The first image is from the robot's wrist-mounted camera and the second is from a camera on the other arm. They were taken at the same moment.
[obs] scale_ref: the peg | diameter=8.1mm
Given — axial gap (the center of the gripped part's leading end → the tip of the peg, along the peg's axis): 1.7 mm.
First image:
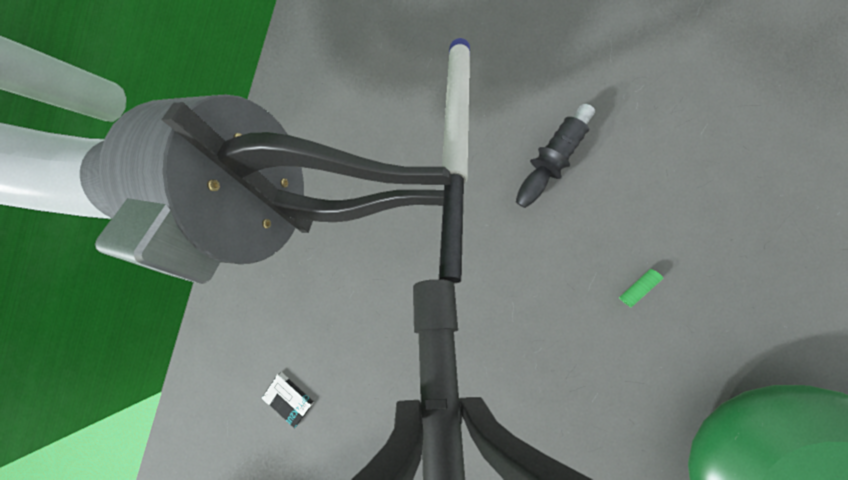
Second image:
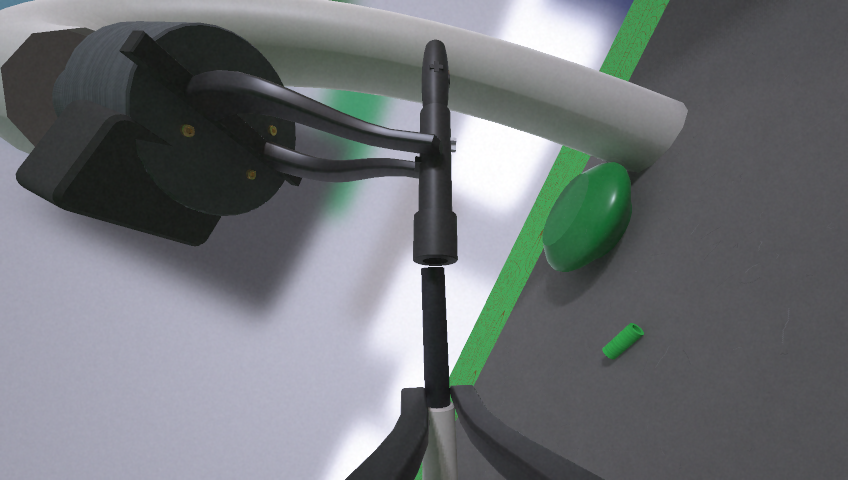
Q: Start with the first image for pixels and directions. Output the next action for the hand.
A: Swing the gripped part's tail end 7 deg left, pivoting on its leading end. Shift the gripped part 0.6 cm right and 0.1 cm closer to the camera. Then push it straight on.
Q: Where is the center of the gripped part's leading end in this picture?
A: (433, 285)
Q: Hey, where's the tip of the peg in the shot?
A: (449, 280)
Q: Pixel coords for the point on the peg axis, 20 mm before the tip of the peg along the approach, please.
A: (447, 339)
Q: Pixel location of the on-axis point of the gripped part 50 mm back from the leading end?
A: (442, 455)
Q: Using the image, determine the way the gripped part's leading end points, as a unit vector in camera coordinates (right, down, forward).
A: [-0.04, -0.91, 0.41]
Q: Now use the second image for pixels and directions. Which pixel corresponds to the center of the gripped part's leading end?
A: (435, 261)
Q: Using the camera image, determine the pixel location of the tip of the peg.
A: (432, 268)
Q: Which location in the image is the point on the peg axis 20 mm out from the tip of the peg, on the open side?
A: (430, 213)
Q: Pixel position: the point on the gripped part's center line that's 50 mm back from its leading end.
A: (435, 133)
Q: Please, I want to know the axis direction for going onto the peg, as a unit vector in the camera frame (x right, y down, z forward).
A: [0.03, 0.98, -0.20]
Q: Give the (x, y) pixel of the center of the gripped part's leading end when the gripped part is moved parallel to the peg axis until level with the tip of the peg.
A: (435, 266)
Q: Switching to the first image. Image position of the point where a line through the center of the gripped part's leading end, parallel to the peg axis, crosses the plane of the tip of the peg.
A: (433, 280)
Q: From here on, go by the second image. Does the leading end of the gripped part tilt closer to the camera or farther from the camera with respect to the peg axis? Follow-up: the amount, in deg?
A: Closer, 6 deg
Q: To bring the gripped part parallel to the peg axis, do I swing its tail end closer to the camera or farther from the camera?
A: Closer
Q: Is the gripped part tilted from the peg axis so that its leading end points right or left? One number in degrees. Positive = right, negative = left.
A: -2
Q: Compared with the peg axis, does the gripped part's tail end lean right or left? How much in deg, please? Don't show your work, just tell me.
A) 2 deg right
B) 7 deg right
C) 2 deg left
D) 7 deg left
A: A
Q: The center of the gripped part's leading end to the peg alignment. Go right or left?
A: Left
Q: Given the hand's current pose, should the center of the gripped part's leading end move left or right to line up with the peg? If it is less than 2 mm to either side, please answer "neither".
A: neither
